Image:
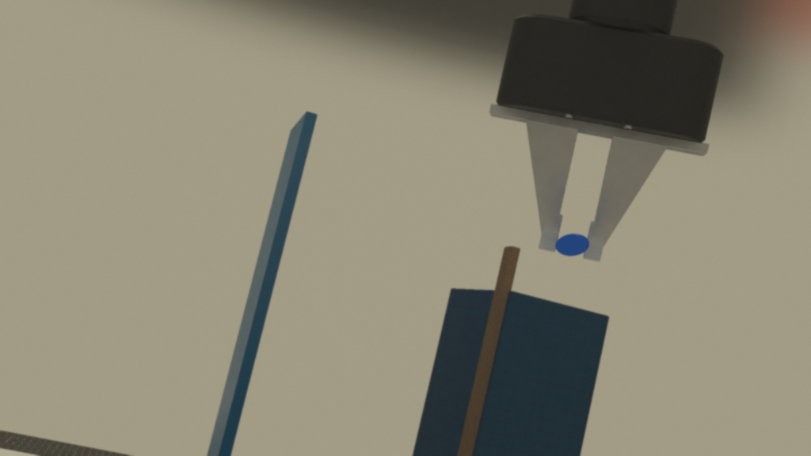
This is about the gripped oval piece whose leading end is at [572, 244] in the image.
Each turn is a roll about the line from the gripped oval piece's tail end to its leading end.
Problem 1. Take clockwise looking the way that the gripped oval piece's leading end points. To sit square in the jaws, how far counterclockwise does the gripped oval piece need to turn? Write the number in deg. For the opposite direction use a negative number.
19
